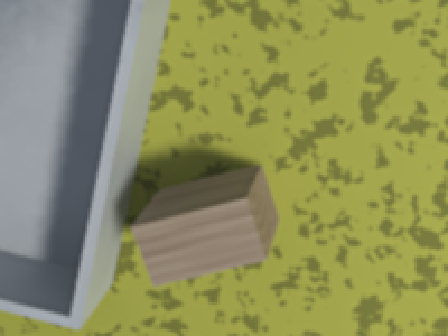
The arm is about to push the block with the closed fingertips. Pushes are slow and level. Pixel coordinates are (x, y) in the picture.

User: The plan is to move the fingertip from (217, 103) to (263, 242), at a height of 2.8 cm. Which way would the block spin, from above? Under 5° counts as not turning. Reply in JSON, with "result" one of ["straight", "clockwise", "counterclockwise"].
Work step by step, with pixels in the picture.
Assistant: In the picture, it goes mostly down.
The center of mass is at (209, 222). Projected to the push's height, it's at (203, 234).
The push's line passes right of the center of mass.
Pushing down, right of the center of mass, turns it clockwise.
Answer: {"result": "clockwise"}
